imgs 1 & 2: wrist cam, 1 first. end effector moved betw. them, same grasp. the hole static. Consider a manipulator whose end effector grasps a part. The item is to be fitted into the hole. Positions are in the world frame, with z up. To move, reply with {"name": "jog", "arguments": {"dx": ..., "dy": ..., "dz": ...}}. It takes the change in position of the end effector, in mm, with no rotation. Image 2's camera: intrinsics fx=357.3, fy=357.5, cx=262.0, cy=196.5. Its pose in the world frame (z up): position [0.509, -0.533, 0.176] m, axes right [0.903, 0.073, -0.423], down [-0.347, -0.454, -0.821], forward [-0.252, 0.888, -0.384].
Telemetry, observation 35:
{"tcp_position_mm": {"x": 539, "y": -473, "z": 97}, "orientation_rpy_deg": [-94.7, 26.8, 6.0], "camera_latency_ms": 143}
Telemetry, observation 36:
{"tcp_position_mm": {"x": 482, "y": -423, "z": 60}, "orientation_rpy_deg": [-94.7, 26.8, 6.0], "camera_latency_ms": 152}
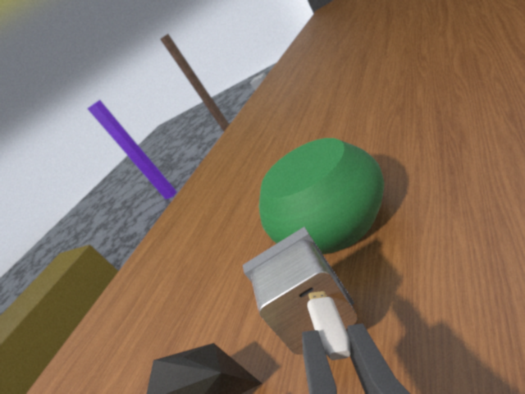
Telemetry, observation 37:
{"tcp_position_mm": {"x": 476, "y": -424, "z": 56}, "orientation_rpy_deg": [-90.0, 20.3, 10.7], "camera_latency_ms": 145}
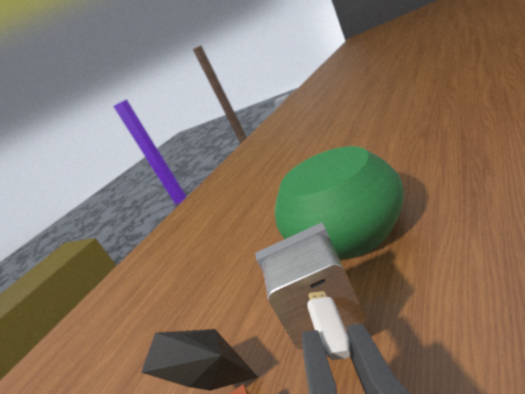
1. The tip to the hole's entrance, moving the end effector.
{"name": "jog", "arguments": {"dx": 1, "dy": 6, "dz": 1}}
